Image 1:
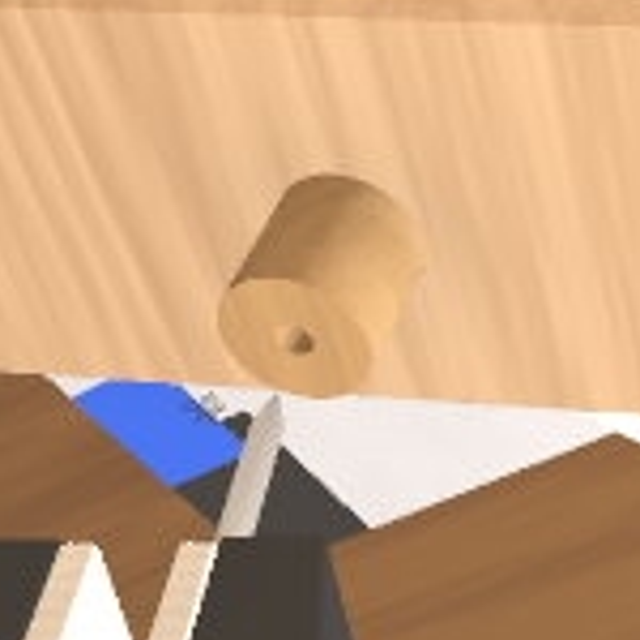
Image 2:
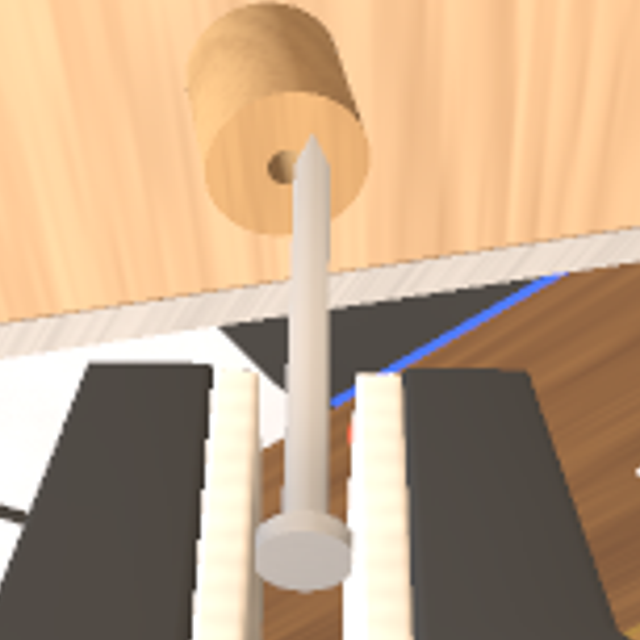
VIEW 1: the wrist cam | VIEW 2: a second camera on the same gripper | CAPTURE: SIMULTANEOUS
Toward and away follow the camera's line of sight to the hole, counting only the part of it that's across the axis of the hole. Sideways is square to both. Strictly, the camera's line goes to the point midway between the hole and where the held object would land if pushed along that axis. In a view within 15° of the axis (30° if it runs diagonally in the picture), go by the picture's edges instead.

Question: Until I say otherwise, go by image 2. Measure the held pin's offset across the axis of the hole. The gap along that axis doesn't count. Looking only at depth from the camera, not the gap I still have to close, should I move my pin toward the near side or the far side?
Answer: Toward the far side.
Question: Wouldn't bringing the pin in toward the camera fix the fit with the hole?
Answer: No
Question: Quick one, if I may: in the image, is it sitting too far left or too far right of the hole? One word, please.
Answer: right
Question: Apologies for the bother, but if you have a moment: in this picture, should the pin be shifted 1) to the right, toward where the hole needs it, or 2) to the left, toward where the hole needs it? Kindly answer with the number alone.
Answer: 2
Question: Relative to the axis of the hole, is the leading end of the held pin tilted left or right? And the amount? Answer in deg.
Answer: 11° right
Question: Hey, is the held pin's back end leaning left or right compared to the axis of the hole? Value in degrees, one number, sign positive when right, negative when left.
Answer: -11
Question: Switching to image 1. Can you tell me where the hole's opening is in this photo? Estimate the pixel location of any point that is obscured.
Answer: [294, 340]
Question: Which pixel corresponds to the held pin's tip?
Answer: [277, 394]
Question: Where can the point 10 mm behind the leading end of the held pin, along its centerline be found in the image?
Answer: [240, 516]
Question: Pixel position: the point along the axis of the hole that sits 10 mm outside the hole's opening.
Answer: [227, 464]
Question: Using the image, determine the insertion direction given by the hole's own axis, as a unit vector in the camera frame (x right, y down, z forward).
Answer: [0.19, -0.68, 0.70]
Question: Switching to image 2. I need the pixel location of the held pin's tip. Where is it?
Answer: [312, 137]
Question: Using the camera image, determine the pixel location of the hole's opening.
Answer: [288, 167]
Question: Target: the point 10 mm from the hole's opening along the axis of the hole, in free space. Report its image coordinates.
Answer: [319, 282]
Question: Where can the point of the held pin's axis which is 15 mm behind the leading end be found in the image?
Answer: [308, 336]
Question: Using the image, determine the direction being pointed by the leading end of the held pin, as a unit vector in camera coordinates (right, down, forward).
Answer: [0.02, -0.79, 0.62]
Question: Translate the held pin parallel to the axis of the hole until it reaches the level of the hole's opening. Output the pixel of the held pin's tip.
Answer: [307, 119]
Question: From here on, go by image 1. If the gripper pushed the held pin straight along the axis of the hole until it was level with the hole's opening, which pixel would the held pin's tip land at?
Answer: [287, 374]
